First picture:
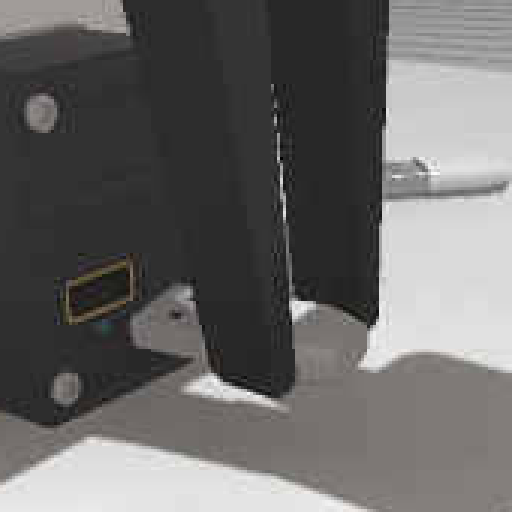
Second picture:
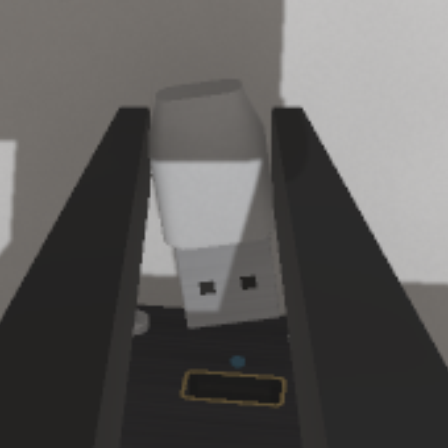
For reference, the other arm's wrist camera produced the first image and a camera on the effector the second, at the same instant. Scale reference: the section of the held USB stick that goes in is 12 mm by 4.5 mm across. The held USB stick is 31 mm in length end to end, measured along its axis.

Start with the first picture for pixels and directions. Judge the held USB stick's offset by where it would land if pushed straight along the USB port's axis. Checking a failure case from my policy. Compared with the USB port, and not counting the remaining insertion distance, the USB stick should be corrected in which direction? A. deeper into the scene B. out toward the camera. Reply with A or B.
B

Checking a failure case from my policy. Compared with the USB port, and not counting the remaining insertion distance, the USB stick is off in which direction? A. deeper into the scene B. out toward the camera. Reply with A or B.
A

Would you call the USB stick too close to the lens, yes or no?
No

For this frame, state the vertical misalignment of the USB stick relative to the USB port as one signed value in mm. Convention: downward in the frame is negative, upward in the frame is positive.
-1.1 mm

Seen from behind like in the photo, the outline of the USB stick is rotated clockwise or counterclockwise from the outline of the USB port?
counterclockwise

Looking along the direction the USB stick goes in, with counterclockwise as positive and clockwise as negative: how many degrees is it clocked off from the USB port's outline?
7°

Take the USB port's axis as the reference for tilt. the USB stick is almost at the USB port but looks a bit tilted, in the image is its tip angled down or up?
its tip is angled down.

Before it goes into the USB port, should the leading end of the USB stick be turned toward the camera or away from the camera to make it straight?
away

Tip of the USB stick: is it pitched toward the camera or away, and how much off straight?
Toward, 7°
